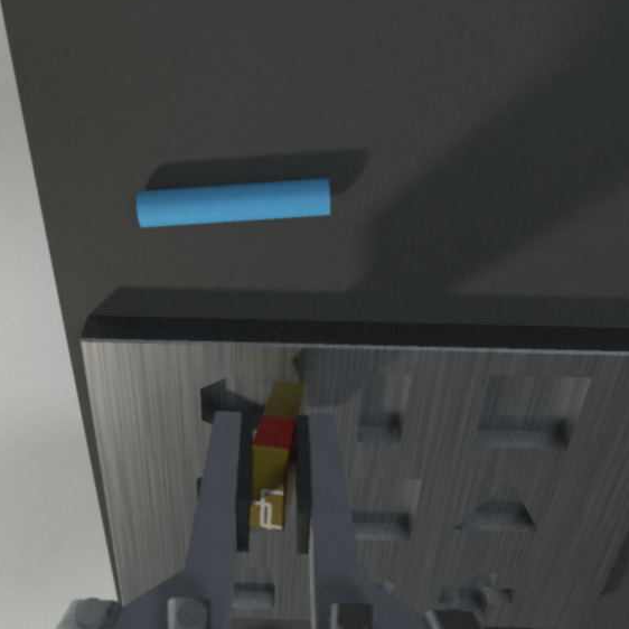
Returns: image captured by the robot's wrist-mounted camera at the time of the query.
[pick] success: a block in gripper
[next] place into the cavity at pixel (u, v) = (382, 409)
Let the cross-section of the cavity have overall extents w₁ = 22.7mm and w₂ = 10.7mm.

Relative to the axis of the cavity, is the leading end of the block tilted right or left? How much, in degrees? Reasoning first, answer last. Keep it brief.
Leading end at (289, 417)
20 mm back along its center line: (274, 466)
If it were straight, that would be at (289, 484)
The difference has a component of 12.6 px left
At about 4.83 px/mm, that's 12.6 / 4.83 = 2.6 mm
Its back end leans asin(2.6 / 20) = 7° that way, so its leading end points right
Answer: 7° right
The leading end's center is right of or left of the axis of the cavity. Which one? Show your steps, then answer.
Leading end at (289, 417), cavity at (382, 409)
Gap along the axis ≈ 5.8 mm
Pushed straight in, it lands at (289, 400)
Its miss has a component of 92.7 px left
Scale that way ≈ 4.27 px/mm
Offset = 92.7 / 4.27 = 21.7 mm
Answer: left
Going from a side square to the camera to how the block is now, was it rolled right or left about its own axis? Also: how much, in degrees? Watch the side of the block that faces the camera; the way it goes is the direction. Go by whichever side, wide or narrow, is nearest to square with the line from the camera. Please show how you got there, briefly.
Across its leading end, its midline runs from (275, 416) to (302, 419)
Square to the camera, that would run from (276, 413) to (302, 421)
So it's rolled about 12° left
Answer: 12° left
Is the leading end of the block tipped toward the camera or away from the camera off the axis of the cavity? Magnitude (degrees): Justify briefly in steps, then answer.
Leading end at (289, 417)
20 mm back along its center line: (274, 466)
If it were straight, that would be at (289, 484)
The difference has a component of 16.3 px toward the camera
At about 3.35 px/mm, that's 16.3 / 3.35 = 4.9 mm
Its back end leans asin(4.9 / 20) = 14° that way, so its leading end points away from the camera
Answer: 14° away
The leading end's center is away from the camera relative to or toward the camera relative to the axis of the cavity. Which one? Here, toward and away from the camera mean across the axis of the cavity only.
toward
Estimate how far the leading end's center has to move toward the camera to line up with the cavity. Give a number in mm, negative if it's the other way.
-4.9
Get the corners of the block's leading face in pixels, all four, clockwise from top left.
(277, 380), (304, 383), (301, 453), (274, 449)
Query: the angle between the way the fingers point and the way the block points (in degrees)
14
